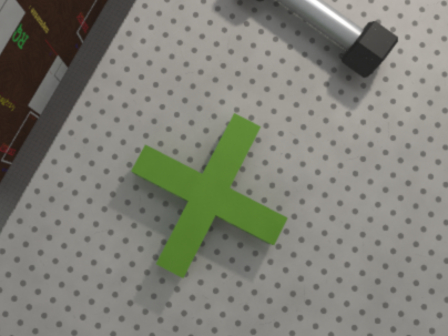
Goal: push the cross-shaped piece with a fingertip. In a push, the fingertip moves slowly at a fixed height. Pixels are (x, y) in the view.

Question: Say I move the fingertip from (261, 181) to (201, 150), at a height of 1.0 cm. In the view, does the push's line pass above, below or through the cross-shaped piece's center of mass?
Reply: Above it

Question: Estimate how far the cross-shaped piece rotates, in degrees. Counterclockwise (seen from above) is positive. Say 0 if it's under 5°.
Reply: 33
